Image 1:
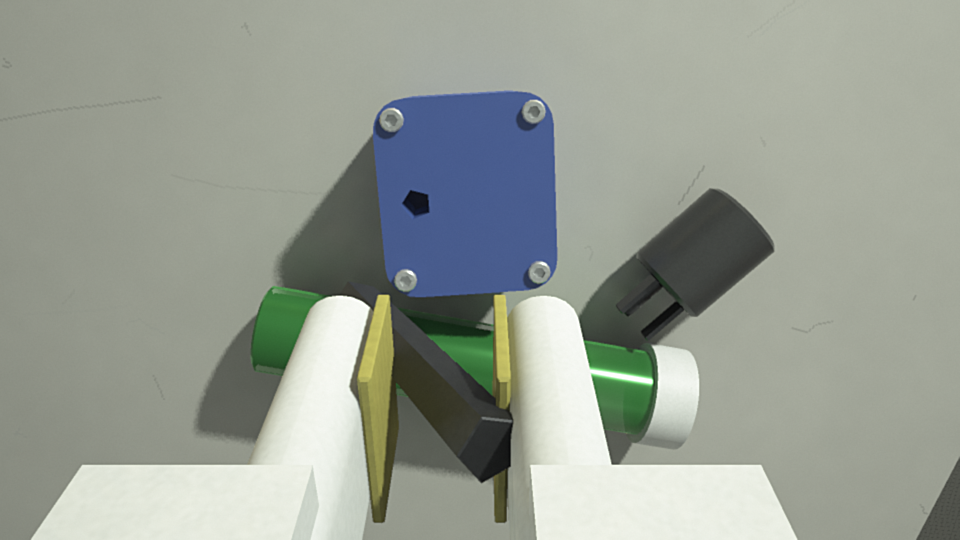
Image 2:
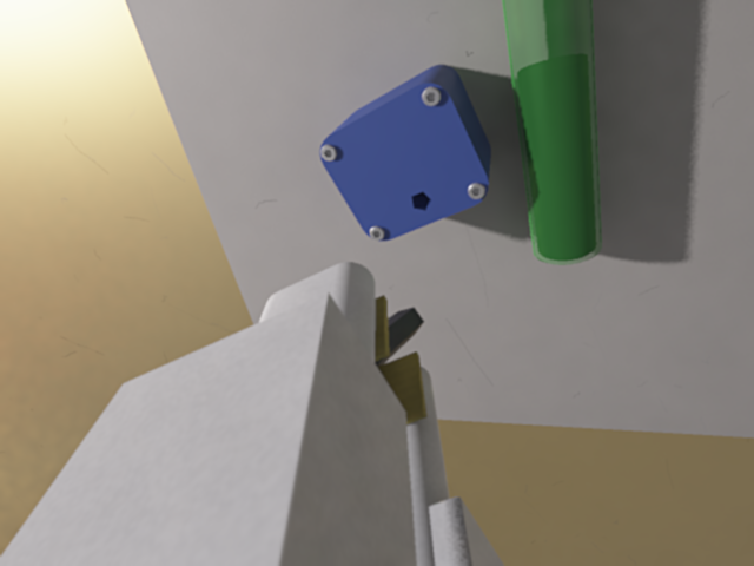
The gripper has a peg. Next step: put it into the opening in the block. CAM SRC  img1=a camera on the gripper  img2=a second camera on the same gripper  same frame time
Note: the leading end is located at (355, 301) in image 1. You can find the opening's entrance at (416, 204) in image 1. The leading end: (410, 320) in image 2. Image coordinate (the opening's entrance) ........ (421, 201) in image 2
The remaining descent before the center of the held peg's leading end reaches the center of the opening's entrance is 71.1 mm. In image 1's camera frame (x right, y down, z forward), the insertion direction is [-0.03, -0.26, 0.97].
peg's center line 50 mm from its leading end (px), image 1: (465, 418)
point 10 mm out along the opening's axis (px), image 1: (413, 210)
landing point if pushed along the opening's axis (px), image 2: (440, 211)
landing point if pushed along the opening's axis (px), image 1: (393, 224)

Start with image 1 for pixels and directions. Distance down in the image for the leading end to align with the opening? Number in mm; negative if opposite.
-5.6

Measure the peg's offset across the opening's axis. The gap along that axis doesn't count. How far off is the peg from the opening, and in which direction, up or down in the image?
5.6 mm down

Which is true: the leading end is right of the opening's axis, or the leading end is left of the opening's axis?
left

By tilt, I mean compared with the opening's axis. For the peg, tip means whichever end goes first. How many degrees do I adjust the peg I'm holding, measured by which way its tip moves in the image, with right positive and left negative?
23°

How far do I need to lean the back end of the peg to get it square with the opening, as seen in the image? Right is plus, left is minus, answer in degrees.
-23°

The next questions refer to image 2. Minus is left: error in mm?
8.5 mm

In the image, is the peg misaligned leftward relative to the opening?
No
